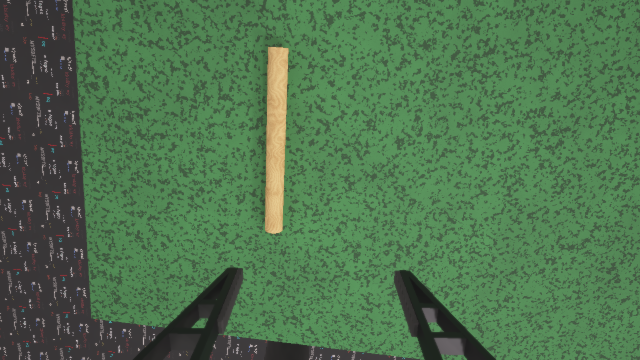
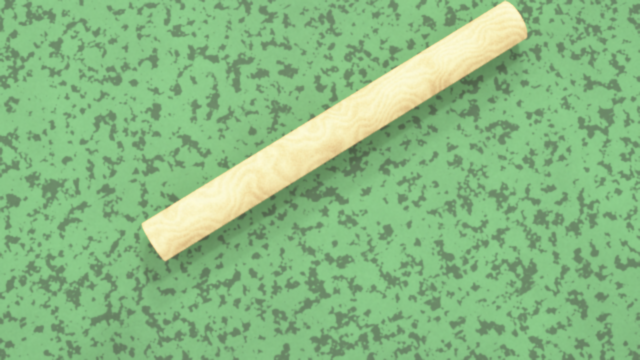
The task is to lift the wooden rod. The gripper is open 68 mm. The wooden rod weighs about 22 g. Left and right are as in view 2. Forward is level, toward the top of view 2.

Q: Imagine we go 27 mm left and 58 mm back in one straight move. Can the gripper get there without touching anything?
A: Yes.
